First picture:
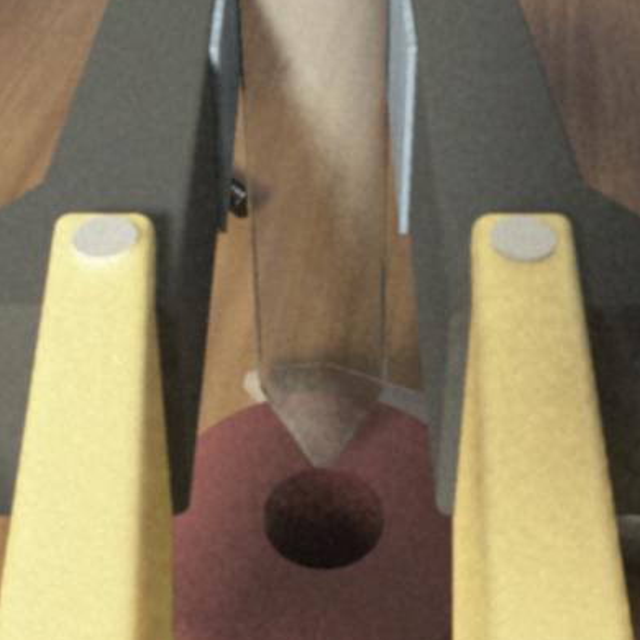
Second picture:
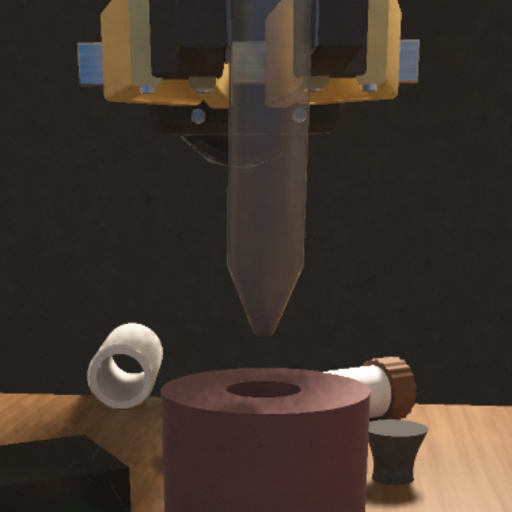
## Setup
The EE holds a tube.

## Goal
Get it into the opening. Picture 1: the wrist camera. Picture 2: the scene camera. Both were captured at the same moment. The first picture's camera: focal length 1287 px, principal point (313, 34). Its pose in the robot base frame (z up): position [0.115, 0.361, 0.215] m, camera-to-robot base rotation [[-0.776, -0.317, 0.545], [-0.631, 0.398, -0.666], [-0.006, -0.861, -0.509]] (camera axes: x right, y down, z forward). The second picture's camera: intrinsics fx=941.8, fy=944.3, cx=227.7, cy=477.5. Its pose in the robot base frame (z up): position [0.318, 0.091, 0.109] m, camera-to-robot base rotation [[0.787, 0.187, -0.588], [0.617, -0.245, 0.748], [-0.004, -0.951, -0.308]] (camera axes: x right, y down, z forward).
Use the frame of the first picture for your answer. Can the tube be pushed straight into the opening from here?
Yes. It's lined up and straight, so slide it straight in.

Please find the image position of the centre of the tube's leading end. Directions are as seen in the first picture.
(323, 455)

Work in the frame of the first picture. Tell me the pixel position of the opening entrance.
(323, 516)

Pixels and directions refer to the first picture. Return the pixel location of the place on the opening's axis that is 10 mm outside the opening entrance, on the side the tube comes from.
(323, 468)

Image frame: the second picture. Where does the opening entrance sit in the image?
(263, 389)

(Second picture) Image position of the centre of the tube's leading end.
(263, 334)

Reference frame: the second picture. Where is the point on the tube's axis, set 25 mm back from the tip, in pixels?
(266, 220)

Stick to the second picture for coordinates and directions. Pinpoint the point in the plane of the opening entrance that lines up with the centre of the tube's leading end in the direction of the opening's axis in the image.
(263, 389)

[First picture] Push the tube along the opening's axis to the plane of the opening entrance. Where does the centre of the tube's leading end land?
(324, 516)

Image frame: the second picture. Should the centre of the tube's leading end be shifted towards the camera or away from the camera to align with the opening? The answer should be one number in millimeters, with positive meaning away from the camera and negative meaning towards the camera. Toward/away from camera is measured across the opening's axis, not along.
0.0

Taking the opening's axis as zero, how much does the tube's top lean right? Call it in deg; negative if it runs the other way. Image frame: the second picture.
1
